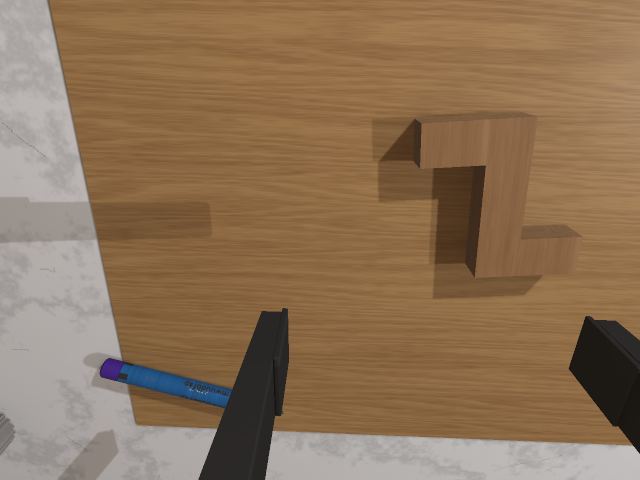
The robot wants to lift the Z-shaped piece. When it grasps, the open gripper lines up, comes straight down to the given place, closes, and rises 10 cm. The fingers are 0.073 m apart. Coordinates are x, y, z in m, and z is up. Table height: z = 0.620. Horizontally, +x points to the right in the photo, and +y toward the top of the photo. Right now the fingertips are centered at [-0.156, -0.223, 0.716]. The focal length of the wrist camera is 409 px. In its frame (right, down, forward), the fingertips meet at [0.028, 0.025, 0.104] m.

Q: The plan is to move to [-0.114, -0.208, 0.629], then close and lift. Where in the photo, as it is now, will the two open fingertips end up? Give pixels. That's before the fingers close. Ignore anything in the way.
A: [402, 185] and [572, 188]

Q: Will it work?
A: Yes

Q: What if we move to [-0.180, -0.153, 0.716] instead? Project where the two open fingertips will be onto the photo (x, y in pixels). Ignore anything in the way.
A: [147, 25] and [536, 31]

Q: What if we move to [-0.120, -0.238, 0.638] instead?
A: [385, 256] and [551, 260]

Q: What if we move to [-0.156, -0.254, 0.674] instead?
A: [301, 333] and [494, 338]

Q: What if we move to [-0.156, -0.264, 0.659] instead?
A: [304, 331] and [477, 336]

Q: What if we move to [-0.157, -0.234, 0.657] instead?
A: [300, 267] and [484, 272]

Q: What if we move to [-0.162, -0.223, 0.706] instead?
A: [267, 313] and [531, 320]
